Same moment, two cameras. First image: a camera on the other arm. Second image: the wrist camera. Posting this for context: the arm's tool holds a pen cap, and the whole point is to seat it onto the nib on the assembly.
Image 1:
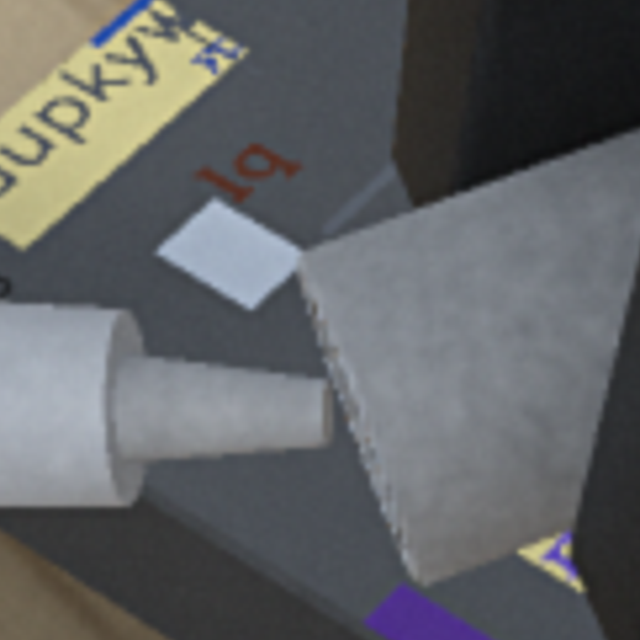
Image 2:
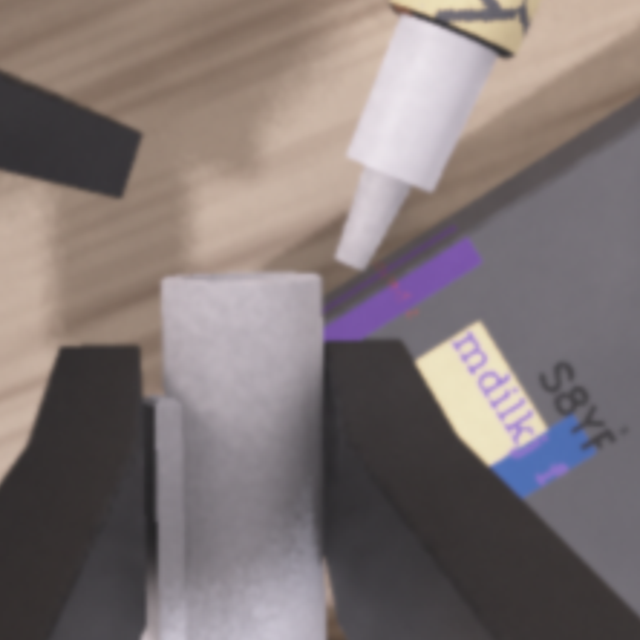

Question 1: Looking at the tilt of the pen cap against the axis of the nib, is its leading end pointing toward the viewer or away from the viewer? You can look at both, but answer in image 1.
Toward

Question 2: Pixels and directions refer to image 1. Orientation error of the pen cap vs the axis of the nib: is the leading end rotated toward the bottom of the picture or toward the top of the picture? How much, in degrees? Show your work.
Leading end at (356,423)
10 mm back along its center line: (578,341)
If it were straight, that would be at (593,428)
The difference has a component of 87.8 px toward the top of the picture
At about 24.47 px/mm, that's 87.8 / 24.47 = 3.6 mm
Its back end leans asin(3.6 / 10) = 21° that way, so its leading end points toward the bottom of the picture
So: Down, 21°

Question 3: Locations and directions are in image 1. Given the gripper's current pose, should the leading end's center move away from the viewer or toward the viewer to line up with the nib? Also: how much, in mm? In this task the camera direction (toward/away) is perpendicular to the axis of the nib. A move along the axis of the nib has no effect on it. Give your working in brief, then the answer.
Image 1: leading end at (356,423), nib at (327,413)
Image 2: leading end at (241,276), nib at (349,263)
Let g be the gap along the axis, d the offset away from image 1's camera, and s the offset downward in image 1
s ≈ 0.4 mm
In image 1 it looks 1.2 mm out along the axis: 0.98 g + 0.18 d = 1.2
In image 2 it looks -8.5 mm across the axis (right is positive): 0.53 d - 0.85 s = -8.5
Solving: g = 4.1 mm, d = -15.4 mm
So: Away, 15.4 mm

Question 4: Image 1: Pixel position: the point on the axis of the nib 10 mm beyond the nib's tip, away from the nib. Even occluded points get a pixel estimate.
(541,418)

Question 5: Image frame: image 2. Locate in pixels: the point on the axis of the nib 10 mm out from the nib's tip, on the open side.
(308,357)

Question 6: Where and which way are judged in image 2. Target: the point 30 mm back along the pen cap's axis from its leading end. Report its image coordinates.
(246,602)

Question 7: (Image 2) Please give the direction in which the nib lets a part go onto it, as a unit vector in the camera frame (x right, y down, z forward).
[0.38, -0.91, -0.17]

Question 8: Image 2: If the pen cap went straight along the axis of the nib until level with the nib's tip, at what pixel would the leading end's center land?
(258,236)

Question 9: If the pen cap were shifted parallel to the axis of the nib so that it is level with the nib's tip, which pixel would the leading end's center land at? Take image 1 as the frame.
(263,421)

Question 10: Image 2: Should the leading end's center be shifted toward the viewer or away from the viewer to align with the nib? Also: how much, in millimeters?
Away, 12.5 mm

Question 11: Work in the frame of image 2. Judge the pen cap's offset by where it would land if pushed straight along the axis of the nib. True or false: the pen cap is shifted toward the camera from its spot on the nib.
True
